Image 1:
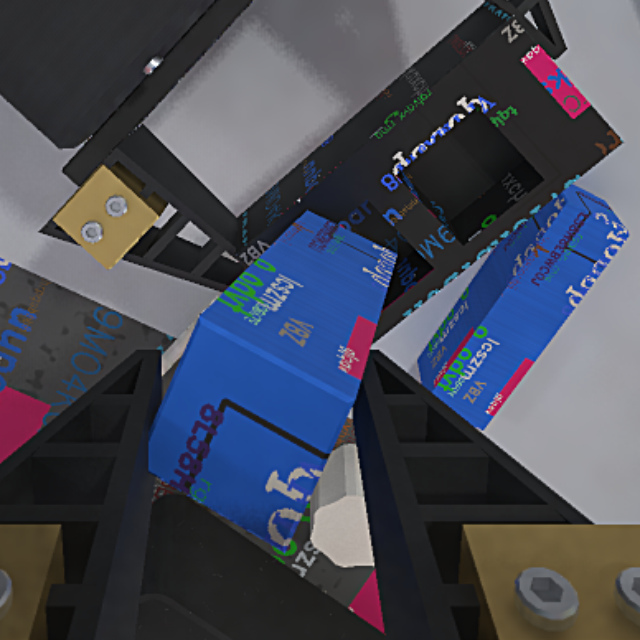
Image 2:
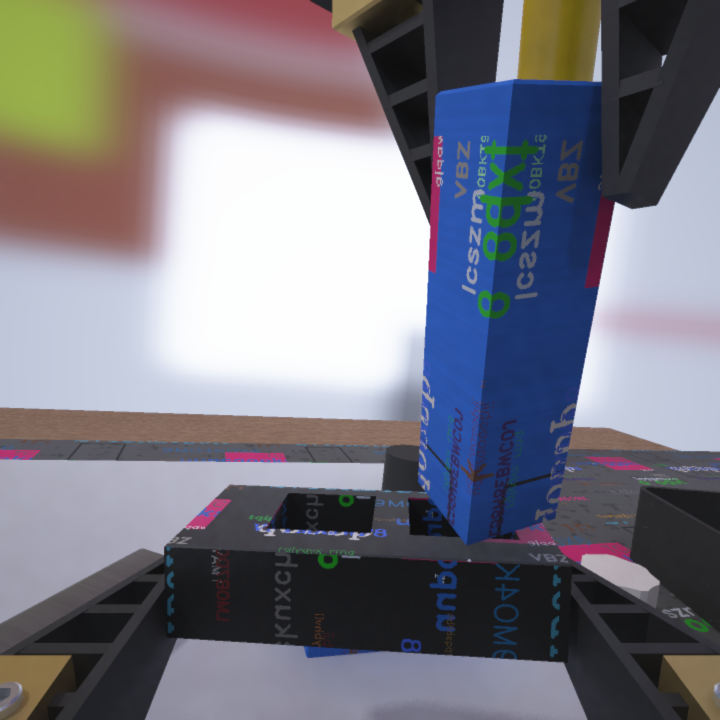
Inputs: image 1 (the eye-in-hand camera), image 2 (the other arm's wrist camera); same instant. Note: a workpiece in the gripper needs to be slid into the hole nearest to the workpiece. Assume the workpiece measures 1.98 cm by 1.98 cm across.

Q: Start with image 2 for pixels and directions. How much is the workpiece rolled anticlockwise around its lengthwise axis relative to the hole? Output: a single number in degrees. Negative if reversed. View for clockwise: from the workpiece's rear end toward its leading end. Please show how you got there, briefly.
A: Across its leading end, its midline runs from (442, 512) to (520, 490)
Matched to the hole, that would run from (437, 499) to (529, 503)
So it's rolled about 25° anticlockwise
Final answer: 25

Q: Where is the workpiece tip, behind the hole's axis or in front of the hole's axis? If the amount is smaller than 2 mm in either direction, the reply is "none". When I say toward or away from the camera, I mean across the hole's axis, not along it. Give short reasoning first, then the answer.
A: Image 2: leading end at (482, 501), hole at (458, 516)
Image 1: leading end at (332, 275), hole at (362, 266)
Let g be the gap along the axis, d the offset away from image 2's camera, and s the offset to the right in image 2
s ≈ 5.0 mm
In image 2 it looks 3.4 mm out along the axis: 0.93 g + 0.36 d - 0.01 s = 3.4
In image 1 it looks 0.1 mm out along the axis: 0.48 g + 0.83 d + 0.29 s = 0.1
Solving: g = 5.6 mm, d = -4.9 mm
Final answer: In front

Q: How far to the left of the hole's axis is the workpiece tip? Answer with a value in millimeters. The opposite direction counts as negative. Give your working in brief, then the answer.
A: Leading end at (482, 501), hole at (458, 516)
Gap along the axis ≈ 5.5 mm
Pushed straight in, it lands at (482, 527)
Its miss has a component of 24.0 px to the right
Scale that way ≈ 4.84 px/mm
Offset = 24.0 / 4.84 = 5.0 mm
Final answer: -5.0

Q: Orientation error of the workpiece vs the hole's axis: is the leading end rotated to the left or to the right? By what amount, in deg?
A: Left, 3 degrees

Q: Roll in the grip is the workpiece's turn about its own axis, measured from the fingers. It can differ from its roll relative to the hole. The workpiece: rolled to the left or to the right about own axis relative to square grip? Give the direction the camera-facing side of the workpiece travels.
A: Left

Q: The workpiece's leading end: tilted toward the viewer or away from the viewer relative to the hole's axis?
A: Away

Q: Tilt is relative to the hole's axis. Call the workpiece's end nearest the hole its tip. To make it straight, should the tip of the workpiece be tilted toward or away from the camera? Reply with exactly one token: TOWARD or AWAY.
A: TOWARD
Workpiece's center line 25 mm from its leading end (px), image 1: (312, 310)
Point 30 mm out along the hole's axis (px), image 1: (384, 350)
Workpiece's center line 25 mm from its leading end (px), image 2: (494, 393)
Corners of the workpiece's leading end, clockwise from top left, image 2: (421, 484), (495, 466), (550, 519), (467, 545)
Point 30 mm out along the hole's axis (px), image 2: (462, 379)
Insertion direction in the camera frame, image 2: [-0.01, 1.00, 0.07]
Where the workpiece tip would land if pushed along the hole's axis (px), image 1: (329, 262)

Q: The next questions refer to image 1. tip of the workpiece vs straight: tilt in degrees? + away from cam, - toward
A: +17°

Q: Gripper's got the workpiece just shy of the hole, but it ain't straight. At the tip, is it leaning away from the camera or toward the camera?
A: Away
